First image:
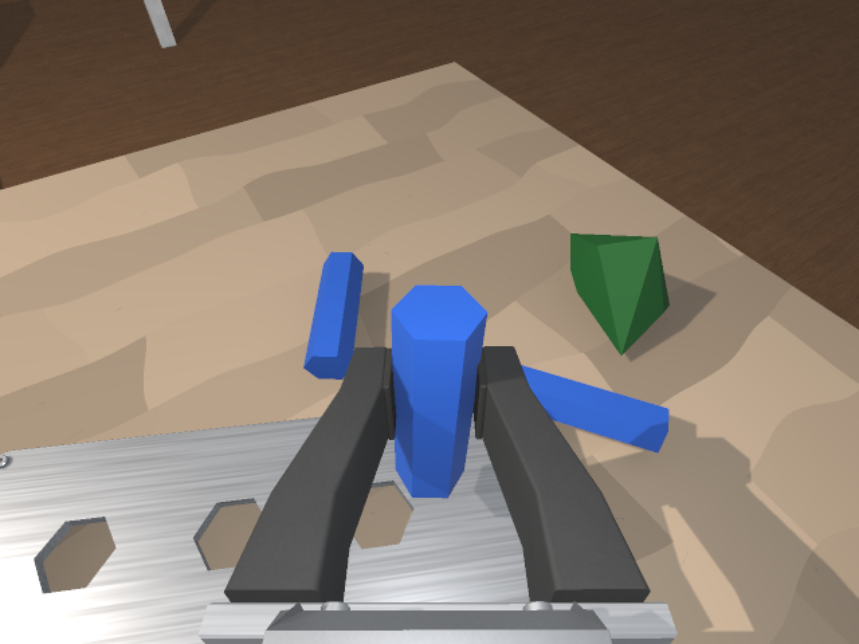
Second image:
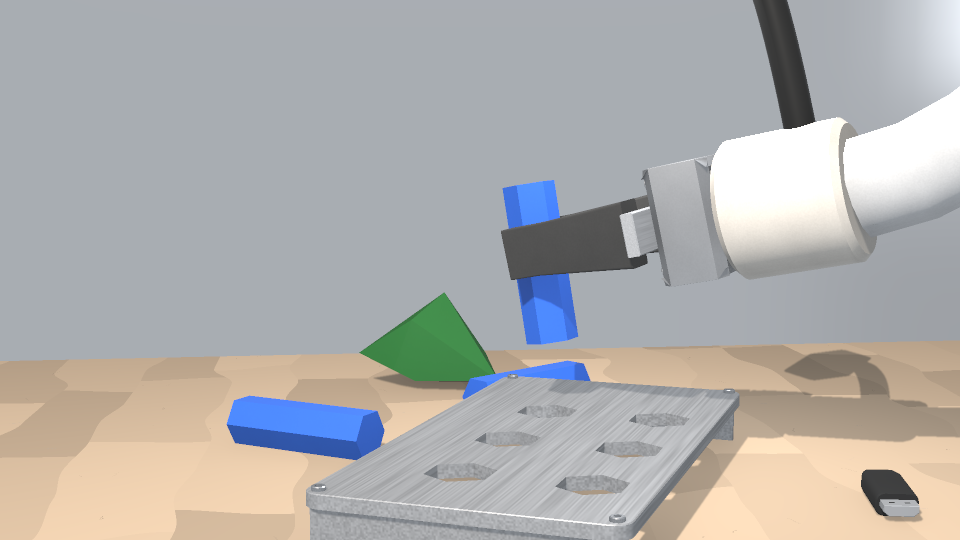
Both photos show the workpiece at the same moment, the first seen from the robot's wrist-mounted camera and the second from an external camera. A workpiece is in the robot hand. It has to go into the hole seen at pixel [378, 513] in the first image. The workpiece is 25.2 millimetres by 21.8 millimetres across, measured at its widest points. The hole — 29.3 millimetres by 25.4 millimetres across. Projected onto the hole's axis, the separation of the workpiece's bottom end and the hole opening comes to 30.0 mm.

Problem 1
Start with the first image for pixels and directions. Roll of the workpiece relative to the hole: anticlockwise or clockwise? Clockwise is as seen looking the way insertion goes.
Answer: clockwise

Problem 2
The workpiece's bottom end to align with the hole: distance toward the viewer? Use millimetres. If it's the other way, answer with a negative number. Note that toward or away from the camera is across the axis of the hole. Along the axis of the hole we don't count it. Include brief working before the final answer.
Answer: The first image: leading end at [429, 469], hole at [378, 513]
The second image: leading end at [552, 340], hole at [547, 411]
Let g be the gap along the axis, d the offset away from the first image's camera, and s the offset to the right in the first image
s ≈ 20.4 mm
In the first image it looks 10.5 mm out along the axis: 0.29 g + 0.94 d - 0.16 s = 10.5
In the second image it looks 33.9 mm out along the axis: 0.98 g + 0.08 d + 0.2 s = 33.9
Solving: g = 30.0 mm, d = 5.4 mm
=> 5.4

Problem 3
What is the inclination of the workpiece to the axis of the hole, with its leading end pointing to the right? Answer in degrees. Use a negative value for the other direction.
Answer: -1

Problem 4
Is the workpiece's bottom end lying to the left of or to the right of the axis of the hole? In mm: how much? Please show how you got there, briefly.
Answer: Leading end at [429, 469], hole at [378, 513]
Gap along the axis ≈ 30.0 mm
Pushed straight in, it lands at [427, 497]
Its miss has a component of 49.9 px to the right
Scale that way ≈ 2.45 px/mm
Offset = 49.9 / 2.45 = 20.4 mm
=> 20.4 mm right

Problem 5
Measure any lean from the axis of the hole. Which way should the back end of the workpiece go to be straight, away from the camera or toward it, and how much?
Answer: Toward the camera, 10 degrees.
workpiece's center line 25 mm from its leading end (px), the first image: [432, 429]
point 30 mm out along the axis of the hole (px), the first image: [373, 487]
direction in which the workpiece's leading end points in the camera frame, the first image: [-0.03, 0.75, 0.67]
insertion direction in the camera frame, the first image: [-0.03, 0.62, 0.78]
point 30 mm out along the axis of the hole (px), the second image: [547, 348]
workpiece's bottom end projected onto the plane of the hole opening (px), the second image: [552, 401]

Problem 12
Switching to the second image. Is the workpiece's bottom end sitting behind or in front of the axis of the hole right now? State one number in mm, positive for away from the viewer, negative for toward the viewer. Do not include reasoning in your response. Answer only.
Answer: 20.9

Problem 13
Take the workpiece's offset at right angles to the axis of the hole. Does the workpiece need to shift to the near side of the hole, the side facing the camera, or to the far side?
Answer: near

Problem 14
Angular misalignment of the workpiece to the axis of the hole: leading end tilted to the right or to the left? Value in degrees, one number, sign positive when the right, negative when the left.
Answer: 9

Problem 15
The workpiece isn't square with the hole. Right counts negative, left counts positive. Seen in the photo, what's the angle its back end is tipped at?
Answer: 9°
